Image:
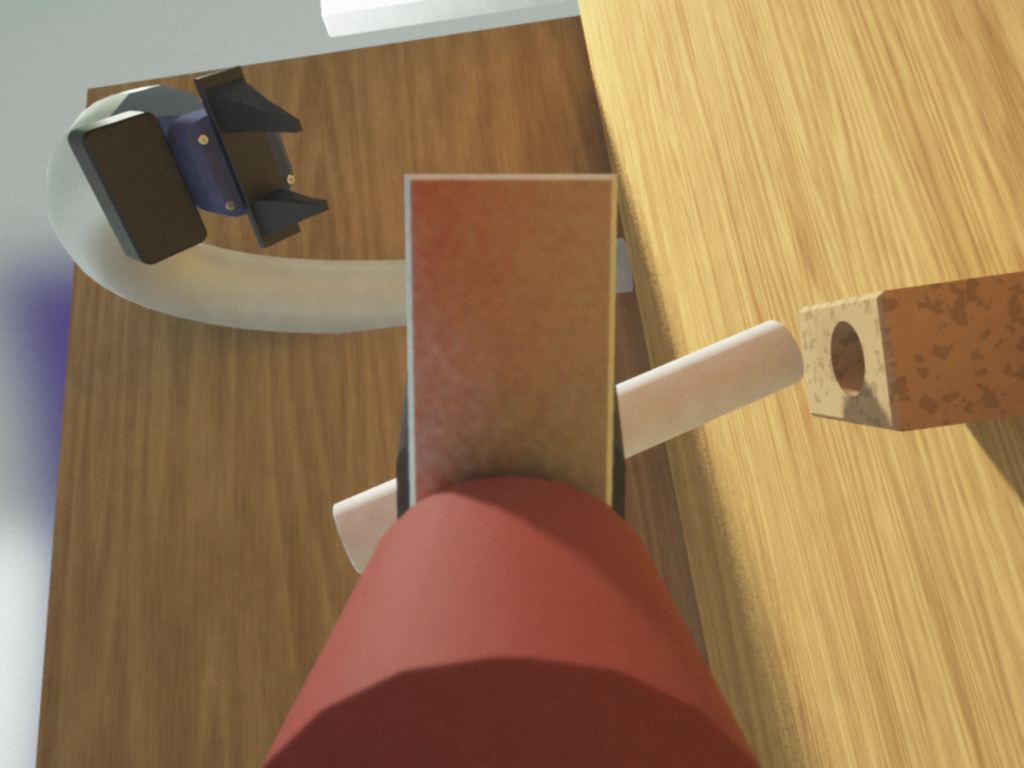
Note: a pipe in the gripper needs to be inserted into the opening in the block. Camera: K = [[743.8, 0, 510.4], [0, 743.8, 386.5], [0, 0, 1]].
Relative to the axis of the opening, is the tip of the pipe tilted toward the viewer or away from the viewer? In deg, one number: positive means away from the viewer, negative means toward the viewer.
10
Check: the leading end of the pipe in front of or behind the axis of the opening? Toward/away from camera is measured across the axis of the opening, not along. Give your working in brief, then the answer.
Tip at [782, 352], opening at [846, 358]
Gap along the axis ≈ 9.9 mm
Pushed straight in, it lands at [821, 346]
Its miss has a component of 23.4 px away from the viewer
Scale that way ≈ 1.71 px/mm
Offset = 23.4 / 1.71 = 13.7 mm
So: behind
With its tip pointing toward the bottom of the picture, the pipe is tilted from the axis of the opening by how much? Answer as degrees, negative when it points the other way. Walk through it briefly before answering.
Tip at [782, 352]
50 mm back along its center line: [604, 428]
If it were straight, that would be at [585, 379]
The difference has a component of 50.6 px toward the bottom of the picture
At about 4.03 px/mm, that's 50.6 / 4.03 = 12.6 mm
Its back end leans asin(12.6 / 50) = 15° that way, so its tip points toward the top of the picture
So: -15
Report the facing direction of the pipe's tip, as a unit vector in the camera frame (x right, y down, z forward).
[0.91, -0.38, 0.14]
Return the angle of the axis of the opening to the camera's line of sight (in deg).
67°
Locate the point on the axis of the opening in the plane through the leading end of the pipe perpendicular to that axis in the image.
[804, 364]
